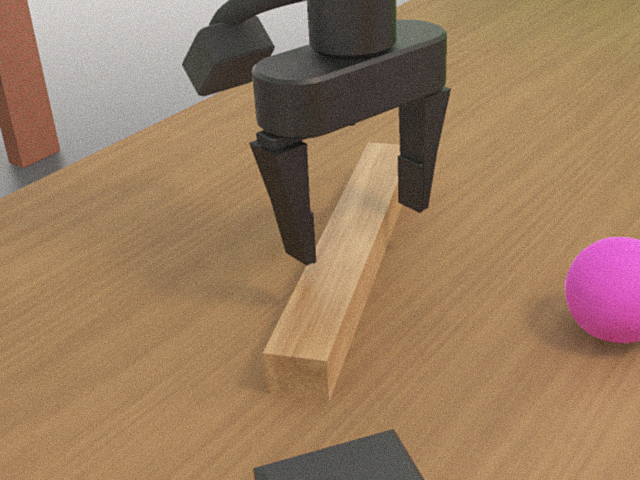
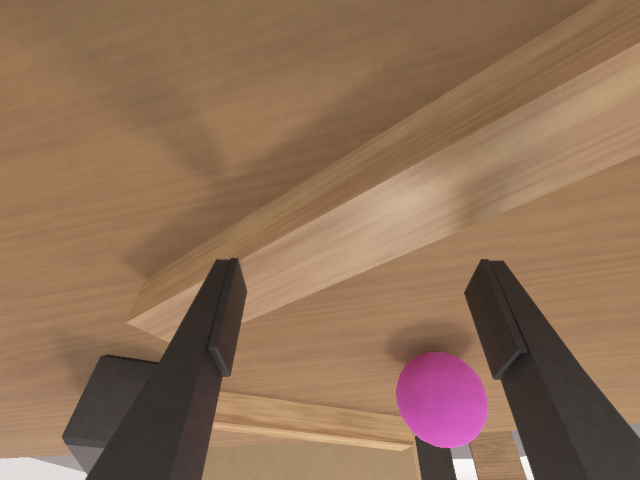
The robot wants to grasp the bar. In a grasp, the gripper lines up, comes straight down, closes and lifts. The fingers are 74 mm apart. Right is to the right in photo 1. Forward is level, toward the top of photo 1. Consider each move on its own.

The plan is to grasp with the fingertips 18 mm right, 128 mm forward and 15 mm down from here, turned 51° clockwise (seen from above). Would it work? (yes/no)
yes

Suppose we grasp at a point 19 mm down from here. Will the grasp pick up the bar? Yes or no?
No

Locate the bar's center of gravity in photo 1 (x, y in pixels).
[352, 247]

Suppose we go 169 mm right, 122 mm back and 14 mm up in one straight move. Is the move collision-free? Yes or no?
No

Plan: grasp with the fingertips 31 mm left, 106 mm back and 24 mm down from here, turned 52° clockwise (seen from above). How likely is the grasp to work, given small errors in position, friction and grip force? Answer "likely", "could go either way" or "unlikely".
could go either way

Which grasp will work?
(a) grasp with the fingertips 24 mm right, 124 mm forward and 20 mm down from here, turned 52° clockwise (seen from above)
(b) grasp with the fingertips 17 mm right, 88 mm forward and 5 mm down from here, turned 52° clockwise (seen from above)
(a)
